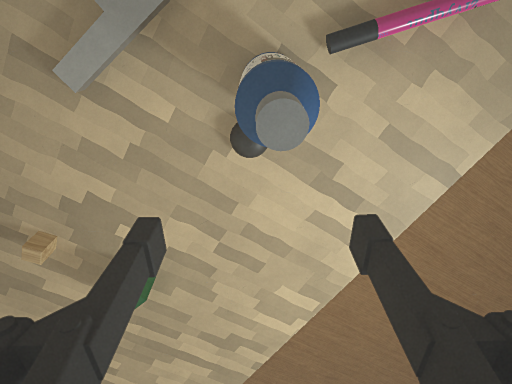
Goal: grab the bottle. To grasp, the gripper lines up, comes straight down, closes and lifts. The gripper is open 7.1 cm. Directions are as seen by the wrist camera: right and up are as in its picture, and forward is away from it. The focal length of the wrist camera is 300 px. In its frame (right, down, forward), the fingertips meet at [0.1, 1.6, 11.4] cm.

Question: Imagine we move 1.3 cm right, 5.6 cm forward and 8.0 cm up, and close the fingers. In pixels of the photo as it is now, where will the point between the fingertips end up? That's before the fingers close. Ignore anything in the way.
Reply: [280, 78]

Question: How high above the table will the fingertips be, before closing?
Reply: 11.7 cm

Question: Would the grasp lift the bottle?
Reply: No

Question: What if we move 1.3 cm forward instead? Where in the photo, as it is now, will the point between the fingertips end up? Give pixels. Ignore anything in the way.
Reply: [257, 228]

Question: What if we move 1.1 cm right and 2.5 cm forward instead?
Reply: [280, 226]

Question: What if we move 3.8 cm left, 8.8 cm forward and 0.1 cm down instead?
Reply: [200, 216]

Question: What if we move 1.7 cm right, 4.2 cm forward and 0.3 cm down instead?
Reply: [288, 226]

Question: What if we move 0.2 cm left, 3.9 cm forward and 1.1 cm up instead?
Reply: [252, 201]

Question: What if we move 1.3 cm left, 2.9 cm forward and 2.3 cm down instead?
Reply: [230, 273]

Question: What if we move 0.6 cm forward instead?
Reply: [257, 231]

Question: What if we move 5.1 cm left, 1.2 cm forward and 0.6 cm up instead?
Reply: [135, 215]
